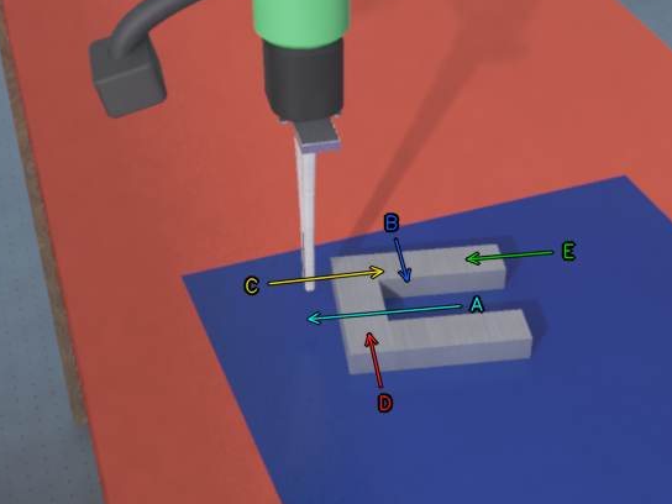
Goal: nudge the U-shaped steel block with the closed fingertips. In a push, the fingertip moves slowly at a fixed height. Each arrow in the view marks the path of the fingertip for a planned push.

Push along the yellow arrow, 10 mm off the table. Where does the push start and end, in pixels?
From [269, 283] to [381, 271]

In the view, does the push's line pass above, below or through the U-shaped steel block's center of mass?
Above it

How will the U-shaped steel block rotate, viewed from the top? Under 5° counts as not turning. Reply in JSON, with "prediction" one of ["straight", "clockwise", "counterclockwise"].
{"prediction": "clockwise"}
